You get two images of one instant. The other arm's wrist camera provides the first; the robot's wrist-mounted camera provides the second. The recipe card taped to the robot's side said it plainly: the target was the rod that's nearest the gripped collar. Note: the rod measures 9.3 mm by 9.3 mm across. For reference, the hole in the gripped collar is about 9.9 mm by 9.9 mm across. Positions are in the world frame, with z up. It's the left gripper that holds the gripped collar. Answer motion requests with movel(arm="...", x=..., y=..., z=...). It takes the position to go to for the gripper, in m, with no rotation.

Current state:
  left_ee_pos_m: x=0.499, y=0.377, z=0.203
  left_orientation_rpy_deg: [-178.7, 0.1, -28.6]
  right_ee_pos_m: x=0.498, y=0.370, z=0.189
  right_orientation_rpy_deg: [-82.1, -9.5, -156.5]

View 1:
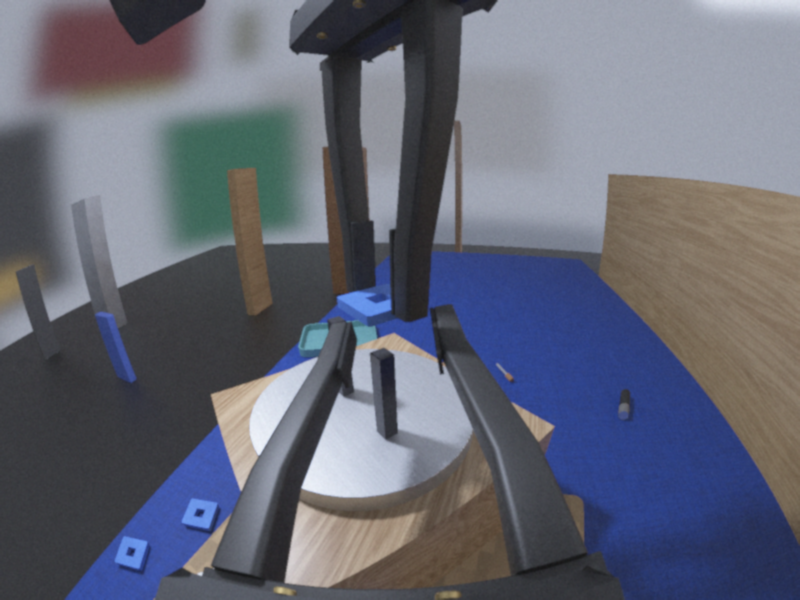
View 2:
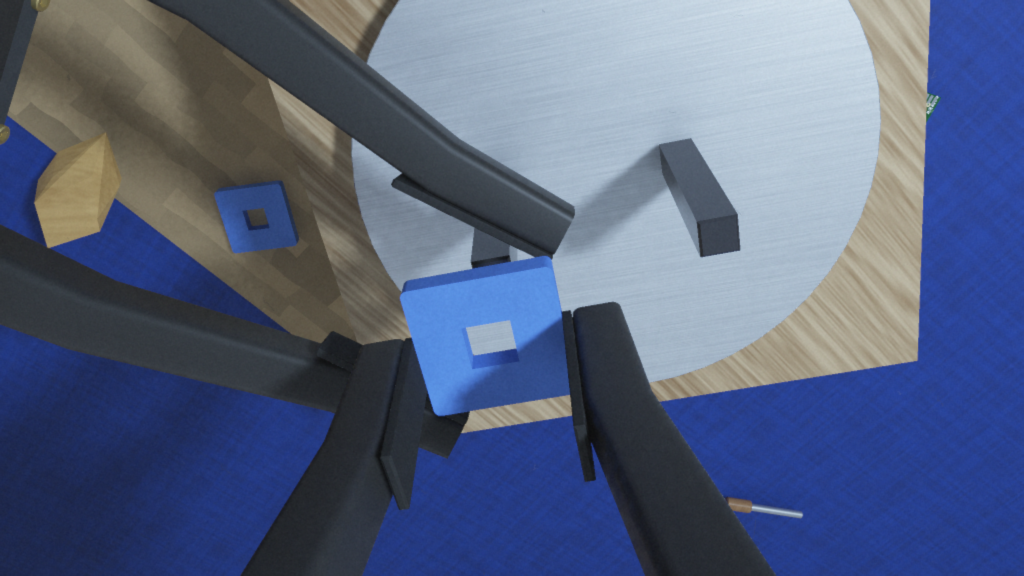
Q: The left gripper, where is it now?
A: x=0.499, y=0.377, z=0.203
